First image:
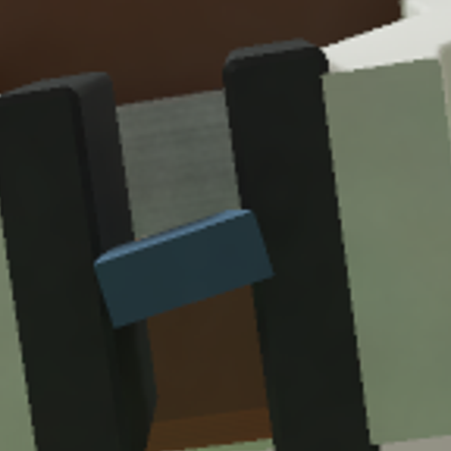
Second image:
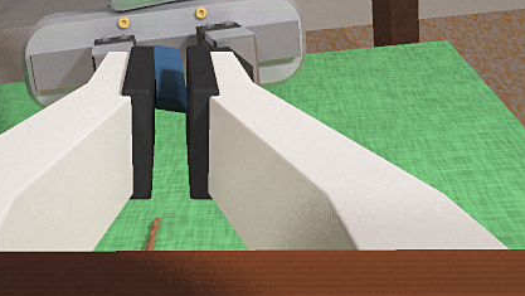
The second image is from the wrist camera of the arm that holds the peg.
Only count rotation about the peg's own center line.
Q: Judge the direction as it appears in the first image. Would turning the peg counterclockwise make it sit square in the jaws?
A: no
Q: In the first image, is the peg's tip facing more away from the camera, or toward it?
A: toward
